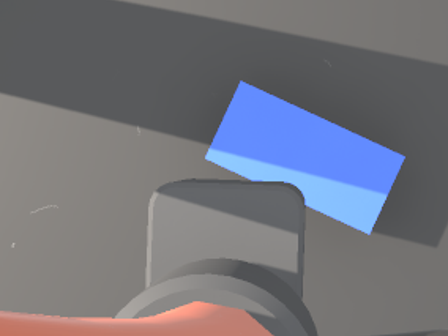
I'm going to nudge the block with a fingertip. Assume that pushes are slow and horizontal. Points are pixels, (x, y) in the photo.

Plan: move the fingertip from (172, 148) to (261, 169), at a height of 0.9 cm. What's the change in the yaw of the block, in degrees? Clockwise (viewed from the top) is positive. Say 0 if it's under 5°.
-11
